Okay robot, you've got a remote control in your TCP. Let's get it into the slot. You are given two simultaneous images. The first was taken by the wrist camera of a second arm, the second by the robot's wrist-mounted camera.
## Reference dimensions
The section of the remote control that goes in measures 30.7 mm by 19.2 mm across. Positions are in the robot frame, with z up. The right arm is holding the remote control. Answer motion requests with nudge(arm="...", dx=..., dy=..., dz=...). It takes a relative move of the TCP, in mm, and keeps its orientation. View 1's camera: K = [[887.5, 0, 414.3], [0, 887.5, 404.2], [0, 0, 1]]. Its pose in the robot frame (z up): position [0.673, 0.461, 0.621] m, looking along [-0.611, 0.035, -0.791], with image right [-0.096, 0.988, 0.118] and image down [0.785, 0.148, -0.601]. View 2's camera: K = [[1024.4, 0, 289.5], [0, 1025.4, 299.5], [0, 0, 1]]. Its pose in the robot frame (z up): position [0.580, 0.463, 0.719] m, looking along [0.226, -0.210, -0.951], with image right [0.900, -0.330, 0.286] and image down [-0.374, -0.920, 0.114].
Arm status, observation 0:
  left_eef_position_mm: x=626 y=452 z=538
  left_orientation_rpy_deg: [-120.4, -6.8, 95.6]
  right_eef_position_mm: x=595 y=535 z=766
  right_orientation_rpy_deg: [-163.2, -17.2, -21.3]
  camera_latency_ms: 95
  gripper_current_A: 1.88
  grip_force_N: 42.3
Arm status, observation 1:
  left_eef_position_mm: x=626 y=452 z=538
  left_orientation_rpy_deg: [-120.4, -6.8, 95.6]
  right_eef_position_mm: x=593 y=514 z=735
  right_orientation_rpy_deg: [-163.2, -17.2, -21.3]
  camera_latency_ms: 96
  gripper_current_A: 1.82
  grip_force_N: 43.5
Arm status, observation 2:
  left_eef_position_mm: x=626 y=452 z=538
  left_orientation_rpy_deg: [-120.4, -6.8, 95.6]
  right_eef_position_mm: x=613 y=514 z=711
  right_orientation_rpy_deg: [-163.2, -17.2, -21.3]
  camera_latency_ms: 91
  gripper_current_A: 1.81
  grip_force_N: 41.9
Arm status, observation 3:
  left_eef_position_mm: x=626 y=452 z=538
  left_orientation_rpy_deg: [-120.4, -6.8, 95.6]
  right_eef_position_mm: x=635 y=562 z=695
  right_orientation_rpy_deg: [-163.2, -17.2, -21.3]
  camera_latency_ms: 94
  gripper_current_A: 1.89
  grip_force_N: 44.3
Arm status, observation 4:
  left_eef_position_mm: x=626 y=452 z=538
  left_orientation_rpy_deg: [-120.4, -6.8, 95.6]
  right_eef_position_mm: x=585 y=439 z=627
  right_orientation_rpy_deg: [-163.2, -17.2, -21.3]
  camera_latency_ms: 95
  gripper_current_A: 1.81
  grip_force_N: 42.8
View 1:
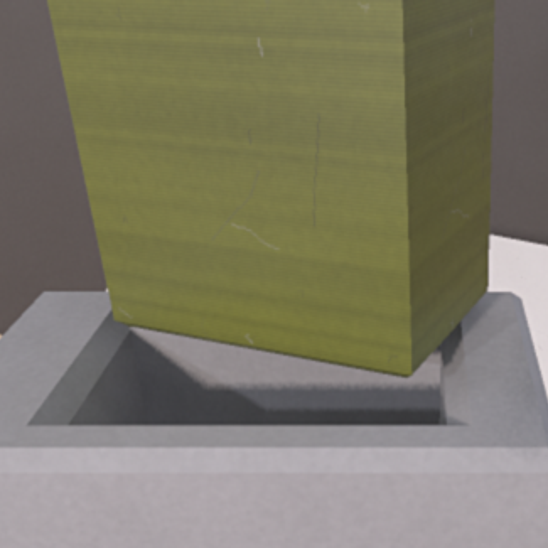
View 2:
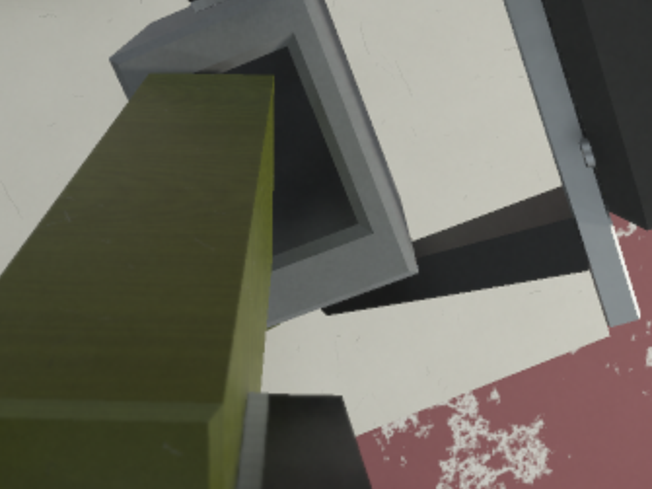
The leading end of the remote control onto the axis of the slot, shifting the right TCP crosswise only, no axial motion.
nudge(arm="right", dx=8, dy=-2, dz=3)
